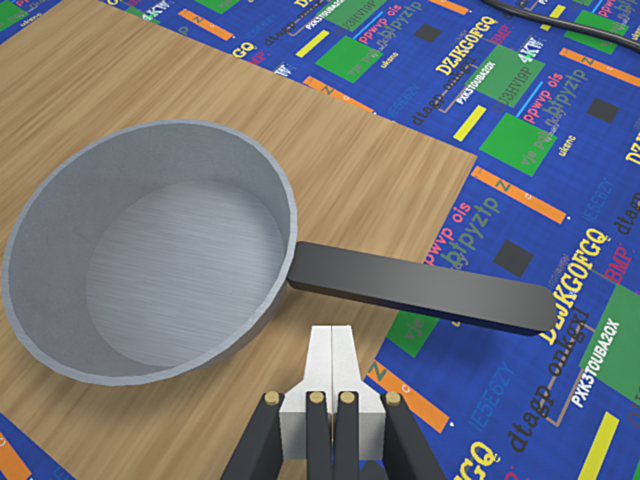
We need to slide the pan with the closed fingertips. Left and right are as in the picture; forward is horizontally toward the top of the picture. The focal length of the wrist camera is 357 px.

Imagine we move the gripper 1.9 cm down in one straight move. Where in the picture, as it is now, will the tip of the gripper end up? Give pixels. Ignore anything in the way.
[331, 352]

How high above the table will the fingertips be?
2.8 cm

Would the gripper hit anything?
No

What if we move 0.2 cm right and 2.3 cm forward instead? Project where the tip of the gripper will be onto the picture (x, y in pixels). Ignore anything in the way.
[336, 297]

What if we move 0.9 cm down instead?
[331, 349]

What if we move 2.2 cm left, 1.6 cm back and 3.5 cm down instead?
[291, 388]
